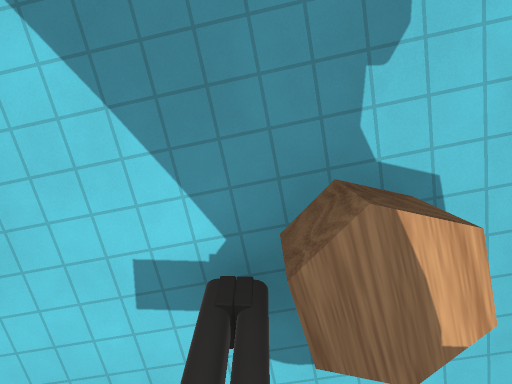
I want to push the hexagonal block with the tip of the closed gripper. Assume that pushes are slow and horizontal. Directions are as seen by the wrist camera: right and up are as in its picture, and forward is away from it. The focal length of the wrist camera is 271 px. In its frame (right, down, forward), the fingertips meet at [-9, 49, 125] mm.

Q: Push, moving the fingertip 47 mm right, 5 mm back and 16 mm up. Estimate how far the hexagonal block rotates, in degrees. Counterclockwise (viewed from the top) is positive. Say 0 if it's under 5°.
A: 0

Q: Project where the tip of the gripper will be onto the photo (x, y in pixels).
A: [342, 265]

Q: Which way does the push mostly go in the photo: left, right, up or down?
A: right
